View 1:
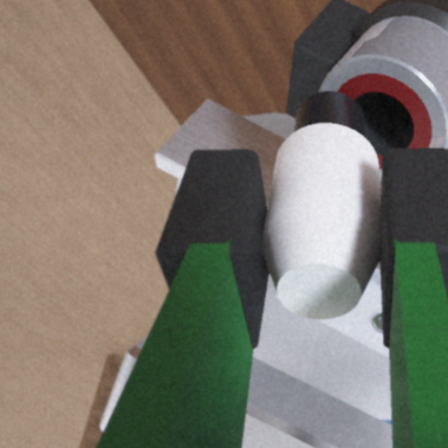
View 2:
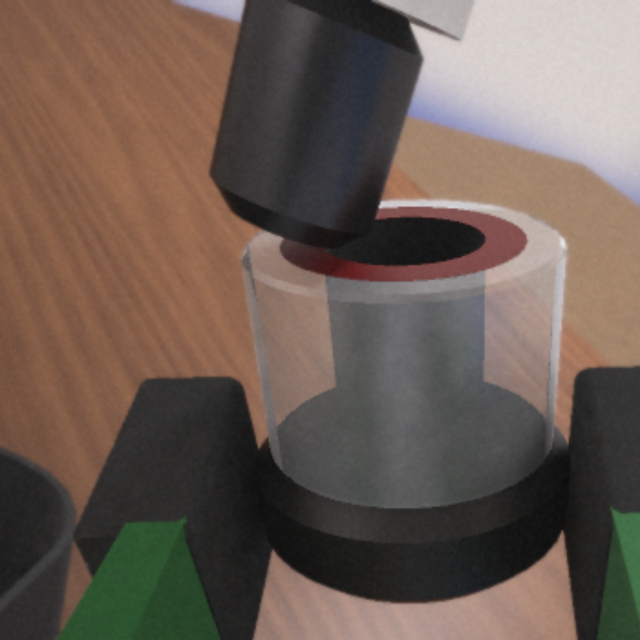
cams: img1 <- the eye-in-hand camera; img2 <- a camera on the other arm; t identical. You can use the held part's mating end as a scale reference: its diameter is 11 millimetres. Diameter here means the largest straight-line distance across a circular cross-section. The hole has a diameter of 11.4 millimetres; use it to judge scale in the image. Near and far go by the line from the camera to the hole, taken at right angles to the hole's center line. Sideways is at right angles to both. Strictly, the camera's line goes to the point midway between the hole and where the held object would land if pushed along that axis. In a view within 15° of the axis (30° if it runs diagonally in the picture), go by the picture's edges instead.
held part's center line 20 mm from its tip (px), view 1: (325, 194)
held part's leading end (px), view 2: (286, 225)
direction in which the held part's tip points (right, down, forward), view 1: [0.01, -0.72, 0.69]
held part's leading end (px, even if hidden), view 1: (330, 117)
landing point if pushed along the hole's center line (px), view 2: (289, 249)
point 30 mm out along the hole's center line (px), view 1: (297, 246)
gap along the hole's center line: 1.6 mm
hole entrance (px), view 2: (403, 240)
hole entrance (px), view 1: (380, 124)
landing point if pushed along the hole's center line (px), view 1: (334, 112)
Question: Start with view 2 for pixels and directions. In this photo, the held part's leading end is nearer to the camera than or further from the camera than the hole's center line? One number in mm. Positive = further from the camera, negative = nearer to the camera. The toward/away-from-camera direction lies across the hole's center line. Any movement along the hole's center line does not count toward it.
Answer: -0.8
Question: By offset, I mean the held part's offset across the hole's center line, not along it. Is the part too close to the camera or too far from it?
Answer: Too close
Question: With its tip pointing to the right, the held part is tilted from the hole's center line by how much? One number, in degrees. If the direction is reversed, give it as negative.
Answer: -22
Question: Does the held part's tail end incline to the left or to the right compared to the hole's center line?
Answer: right
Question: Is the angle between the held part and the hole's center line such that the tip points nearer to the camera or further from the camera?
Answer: nearer
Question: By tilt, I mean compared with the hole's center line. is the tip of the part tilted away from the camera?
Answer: no
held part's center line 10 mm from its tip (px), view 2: (327, 65)
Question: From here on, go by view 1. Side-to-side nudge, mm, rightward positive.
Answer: 7.0 mm
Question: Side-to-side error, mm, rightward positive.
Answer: -7.0 mm
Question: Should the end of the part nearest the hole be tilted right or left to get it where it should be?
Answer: right
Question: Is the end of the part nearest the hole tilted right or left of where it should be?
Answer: left
